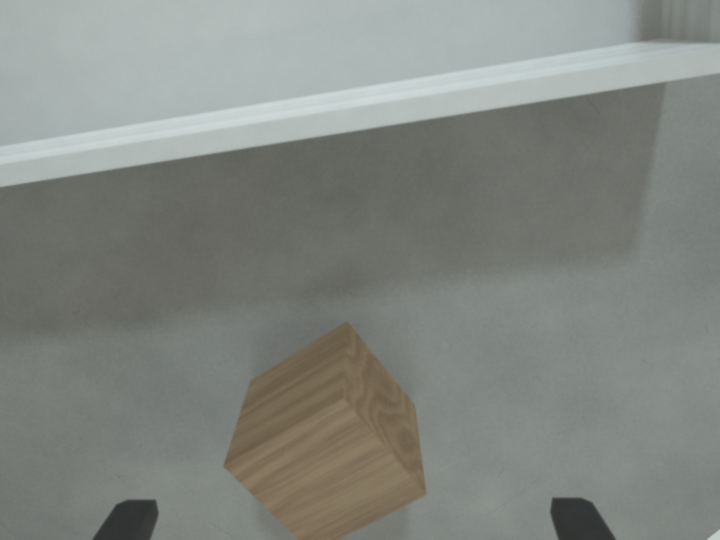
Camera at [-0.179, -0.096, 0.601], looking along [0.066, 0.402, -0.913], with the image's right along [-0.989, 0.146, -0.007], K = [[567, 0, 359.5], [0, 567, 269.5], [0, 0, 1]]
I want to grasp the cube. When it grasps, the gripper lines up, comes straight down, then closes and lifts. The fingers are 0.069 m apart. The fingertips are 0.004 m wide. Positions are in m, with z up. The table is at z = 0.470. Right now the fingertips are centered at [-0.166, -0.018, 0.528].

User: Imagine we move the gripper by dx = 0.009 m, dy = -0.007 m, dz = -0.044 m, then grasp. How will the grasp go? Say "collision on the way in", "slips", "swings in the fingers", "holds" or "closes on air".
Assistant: slips

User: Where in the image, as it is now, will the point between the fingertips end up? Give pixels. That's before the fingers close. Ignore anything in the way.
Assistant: [316, 343]

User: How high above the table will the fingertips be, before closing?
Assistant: 0.014 m
